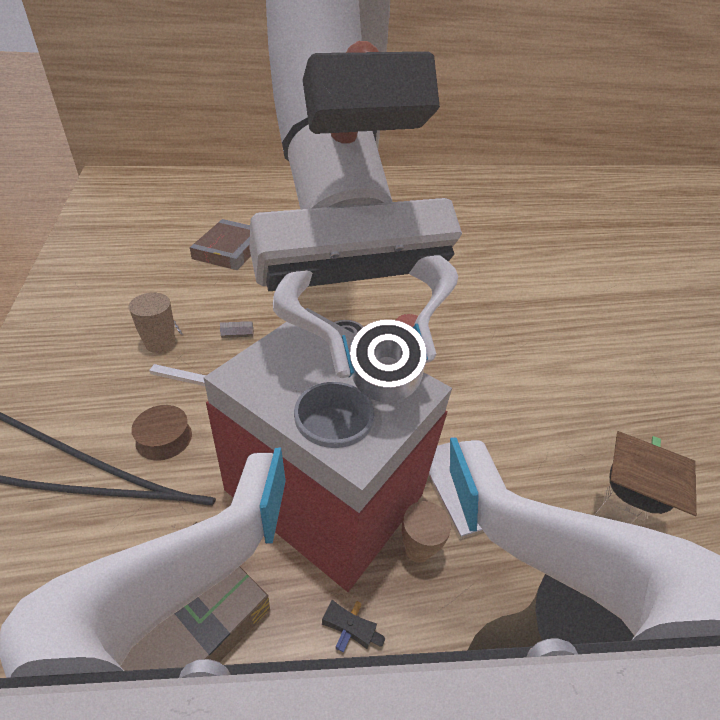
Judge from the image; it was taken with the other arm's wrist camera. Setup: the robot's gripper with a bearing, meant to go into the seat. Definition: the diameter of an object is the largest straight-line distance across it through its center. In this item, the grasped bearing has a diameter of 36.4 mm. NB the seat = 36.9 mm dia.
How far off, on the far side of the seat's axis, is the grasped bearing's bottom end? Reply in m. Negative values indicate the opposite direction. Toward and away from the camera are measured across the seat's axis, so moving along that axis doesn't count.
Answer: +0.0156

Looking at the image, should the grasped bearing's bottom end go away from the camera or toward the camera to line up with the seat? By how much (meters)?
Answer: toward, 0.0156 m

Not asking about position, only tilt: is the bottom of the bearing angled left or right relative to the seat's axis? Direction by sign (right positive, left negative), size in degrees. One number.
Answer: +3.1

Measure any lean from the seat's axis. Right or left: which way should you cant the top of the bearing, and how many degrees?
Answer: Right, 3.1 degrees

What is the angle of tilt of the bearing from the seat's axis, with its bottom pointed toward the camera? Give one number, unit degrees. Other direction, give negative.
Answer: -19.9

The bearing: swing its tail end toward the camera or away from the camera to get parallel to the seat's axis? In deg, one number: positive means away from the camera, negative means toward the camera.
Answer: +19.9

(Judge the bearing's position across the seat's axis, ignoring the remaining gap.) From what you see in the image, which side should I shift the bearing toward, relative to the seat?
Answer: The left

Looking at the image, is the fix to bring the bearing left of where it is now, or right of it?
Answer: The fix is to bring it left.

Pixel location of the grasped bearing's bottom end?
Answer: (386, 368)

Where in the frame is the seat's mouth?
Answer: (334, 410)

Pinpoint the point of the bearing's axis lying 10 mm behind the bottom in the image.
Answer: (387, 360)

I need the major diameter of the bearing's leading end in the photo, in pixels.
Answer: 72 px

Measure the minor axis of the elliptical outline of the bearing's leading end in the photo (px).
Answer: 64 px

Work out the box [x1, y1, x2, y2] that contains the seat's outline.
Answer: [298, 383, 370, 439]

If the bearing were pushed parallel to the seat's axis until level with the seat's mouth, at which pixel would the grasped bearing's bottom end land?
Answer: (383, 393)
